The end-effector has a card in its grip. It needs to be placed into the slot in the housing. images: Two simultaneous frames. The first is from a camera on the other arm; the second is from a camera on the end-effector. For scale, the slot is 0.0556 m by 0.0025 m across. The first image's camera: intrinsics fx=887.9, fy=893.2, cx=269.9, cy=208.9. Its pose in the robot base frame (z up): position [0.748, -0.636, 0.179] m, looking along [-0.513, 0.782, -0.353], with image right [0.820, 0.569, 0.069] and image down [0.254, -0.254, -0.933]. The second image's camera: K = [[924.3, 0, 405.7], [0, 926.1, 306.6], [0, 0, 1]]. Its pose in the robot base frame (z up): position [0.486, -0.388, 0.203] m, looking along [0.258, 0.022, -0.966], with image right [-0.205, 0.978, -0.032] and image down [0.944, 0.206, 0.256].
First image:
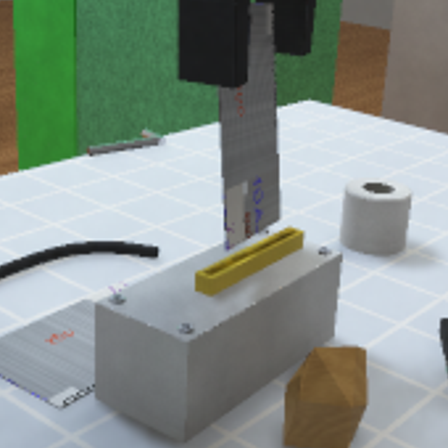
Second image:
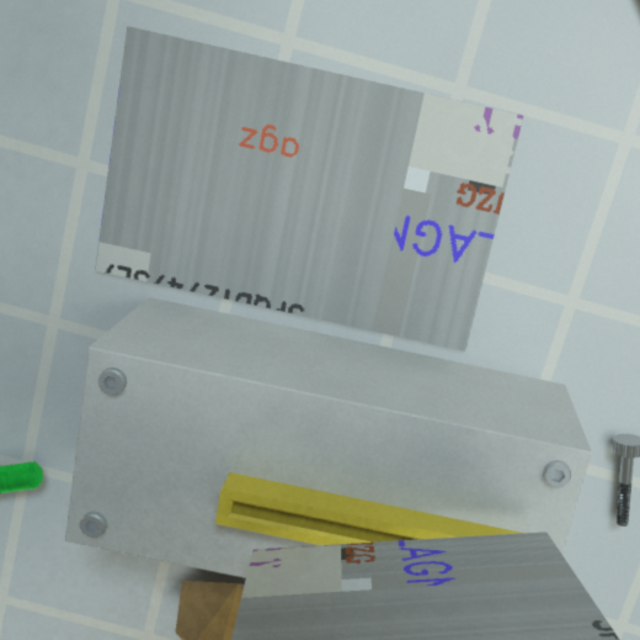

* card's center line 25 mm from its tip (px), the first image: (252, 169)
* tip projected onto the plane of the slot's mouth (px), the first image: (254, 245)
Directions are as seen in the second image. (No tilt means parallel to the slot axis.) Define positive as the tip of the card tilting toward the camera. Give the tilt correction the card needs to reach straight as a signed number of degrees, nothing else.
10
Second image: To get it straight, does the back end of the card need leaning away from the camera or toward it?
Away from the camera
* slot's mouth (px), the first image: (253, 250)
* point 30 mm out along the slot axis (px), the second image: (363, 633)
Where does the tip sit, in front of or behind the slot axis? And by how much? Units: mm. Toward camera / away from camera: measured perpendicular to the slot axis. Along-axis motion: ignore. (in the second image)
2.3 mm in front
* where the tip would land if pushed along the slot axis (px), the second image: (402, 530)
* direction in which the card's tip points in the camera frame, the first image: [0.04, 0.98, 0.19]
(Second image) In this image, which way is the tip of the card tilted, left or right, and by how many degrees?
Left, 5 degrees
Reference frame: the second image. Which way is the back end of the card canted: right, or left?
It's canted right.
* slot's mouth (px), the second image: (375, 538)
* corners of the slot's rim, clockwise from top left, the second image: (232, 502), (520, 562), (517, 573), (230, 514)
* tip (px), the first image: (255, 234)
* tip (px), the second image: (401, 542)
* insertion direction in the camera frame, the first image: [-0.07, 0.93, 0.35]
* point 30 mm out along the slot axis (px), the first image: (258, 175)
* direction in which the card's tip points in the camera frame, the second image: [-0.08, -0.10, 0.99]
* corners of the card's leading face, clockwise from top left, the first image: (227, 250), (277, 220), (279, 220), (229, 250)
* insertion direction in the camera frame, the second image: [0.03, -0.26, 0.97]
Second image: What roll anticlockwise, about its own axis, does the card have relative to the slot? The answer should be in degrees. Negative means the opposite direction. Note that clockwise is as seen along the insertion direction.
+14
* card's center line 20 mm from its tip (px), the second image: (410, 585)
